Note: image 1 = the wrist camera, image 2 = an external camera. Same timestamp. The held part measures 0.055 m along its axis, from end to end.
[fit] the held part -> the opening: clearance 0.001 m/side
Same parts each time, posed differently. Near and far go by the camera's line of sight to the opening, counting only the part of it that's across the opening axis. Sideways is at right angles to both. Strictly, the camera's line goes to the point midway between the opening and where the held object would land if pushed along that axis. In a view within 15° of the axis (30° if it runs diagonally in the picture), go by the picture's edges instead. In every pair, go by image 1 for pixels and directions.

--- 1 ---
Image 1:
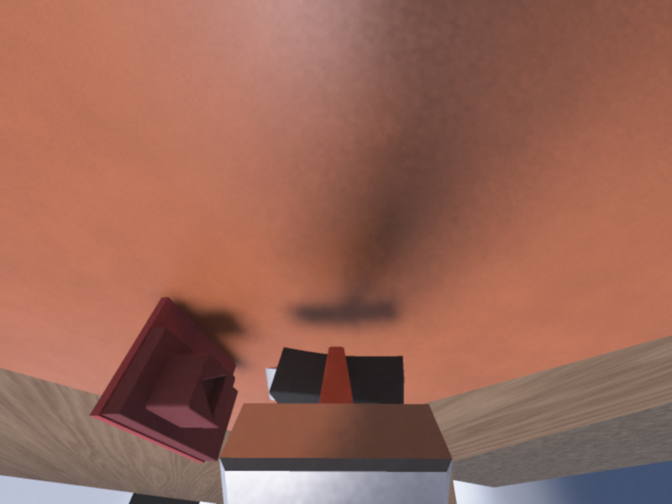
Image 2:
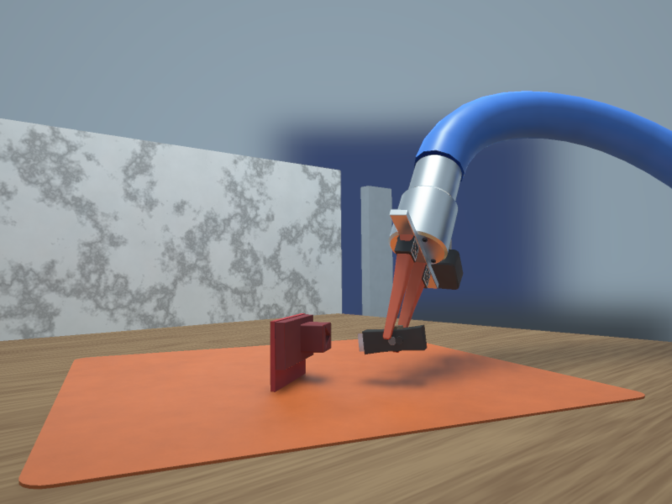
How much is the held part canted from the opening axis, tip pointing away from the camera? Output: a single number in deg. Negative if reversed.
0

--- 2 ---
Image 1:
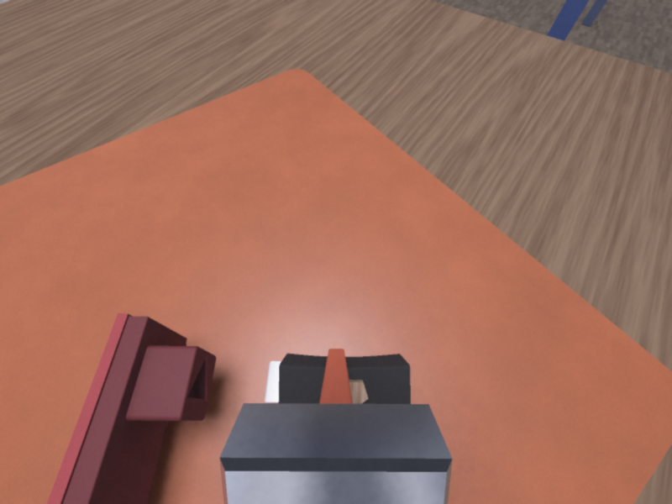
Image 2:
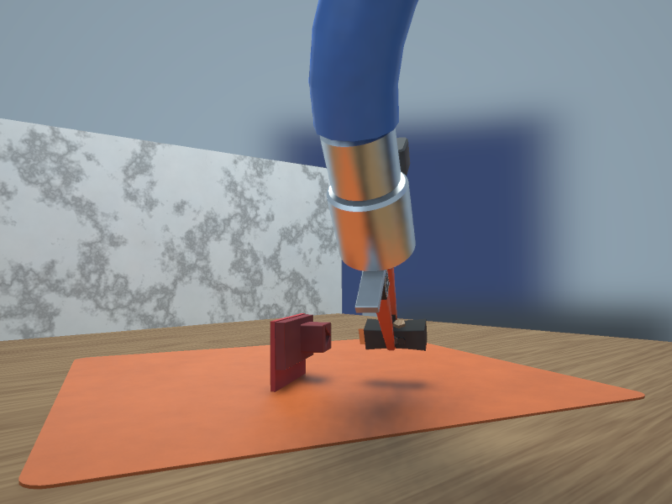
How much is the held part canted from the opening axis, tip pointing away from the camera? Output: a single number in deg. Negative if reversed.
0
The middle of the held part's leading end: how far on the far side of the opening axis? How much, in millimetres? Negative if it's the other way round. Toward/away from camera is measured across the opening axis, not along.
-3.3

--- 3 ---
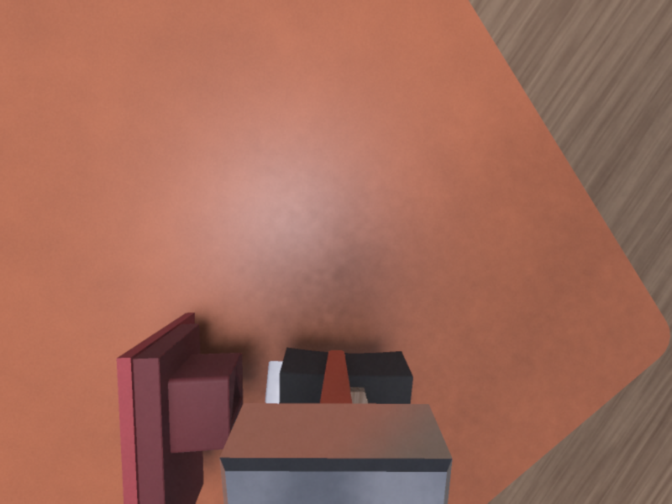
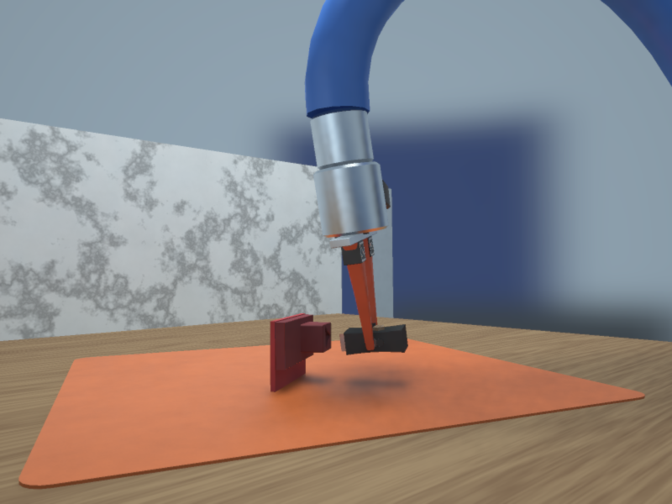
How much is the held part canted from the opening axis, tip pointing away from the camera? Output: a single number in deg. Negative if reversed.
3
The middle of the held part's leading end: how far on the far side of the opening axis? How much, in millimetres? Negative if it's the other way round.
1.7
